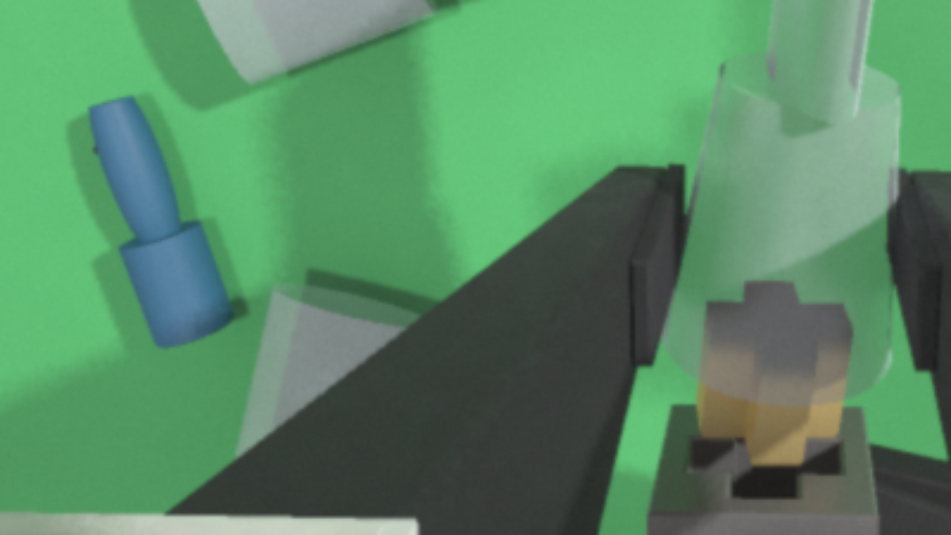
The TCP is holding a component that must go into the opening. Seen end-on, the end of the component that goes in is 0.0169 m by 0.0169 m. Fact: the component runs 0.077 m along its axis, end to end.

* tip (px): (765, 422)
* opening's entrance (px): (765, 454)
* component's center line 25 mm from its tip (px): (789, 240)
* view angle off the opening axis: 60 deg
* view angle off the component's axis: 55 deg
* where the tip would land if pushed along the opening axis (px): (765, 451)
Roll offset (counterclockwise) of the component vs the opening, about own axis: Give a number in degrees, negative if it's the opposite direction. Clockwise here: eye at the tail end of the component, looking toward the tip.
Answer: 10
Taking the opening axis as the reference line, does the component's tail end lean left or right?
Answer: right
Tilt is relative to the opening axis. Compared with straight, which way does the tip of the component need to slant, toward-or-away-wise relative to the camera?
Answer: Toward the camera
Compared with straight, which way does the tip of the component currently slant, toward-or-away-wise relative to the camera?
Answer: Away from the camera
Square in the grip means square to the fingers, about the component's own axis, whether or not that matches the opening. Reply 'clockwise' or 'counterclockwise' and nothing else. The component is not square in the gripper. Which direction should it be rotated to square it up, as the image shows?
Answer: clockwise
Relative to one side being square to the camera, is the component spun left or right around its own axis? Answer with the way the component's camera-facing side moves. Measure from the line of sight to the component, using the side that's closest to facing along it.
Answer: right
